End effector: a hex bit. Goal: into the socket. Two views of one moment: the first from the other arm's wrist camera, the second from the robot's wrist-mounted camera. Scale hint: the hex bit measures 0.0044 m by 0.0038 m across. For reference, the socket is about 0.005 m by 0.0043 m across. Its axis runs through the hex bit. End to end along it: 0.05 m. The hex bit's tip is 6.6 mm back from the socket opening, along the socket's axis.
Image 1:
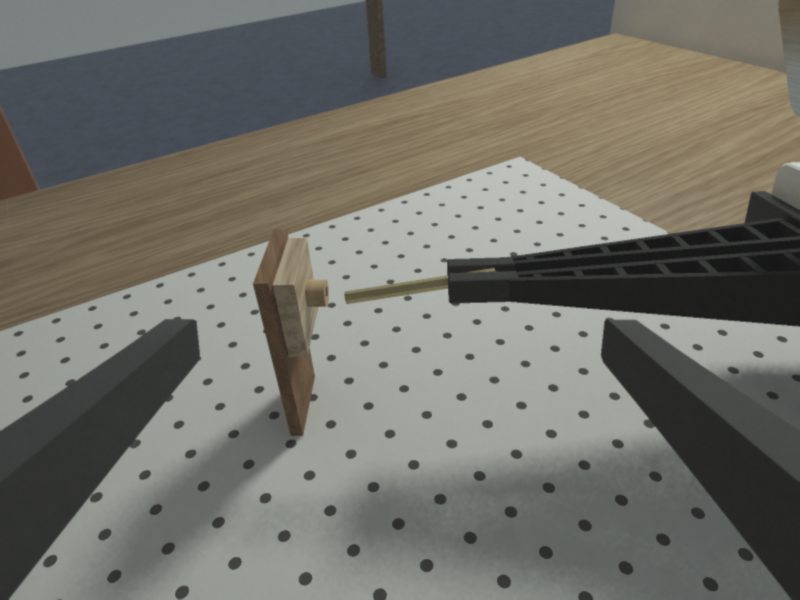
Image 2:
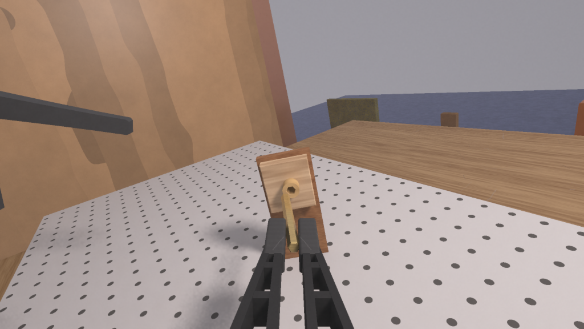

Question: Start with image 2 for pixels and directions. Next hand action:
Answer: Swing the hex bit's back end 4 degrees to the left and 6 degrees further from the camera, pivoting on its tip. Roll it 11 degrees anticlockwise, as seen from its back end. Move the hex bit 3 mm to the right and 1 mm nearer to the camera. Then slide it straight in.
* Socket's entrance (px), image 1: [326, 293]
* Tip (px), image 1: [345, 297]
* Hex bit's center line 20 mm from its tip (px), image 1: [404, 288]
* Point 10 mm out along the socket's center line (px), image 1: [356, 292]
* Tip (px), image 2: [285, 197]
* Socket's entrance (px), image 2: [290, 190]
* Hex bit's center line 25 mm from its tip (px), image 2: [288, 217]
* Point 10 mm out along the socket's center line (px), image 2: [290, 199]
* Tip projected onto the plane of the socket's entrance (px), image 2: [285, 191]
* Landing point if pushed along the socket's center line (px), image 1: [325, 298]
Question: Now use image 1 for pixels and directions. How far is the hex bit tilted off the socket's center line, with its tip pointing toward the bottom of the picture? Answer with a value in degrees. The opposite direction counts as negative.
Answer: 8
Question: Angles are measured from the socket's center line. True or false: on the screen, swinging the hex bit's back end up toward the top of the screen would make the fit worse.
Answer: True
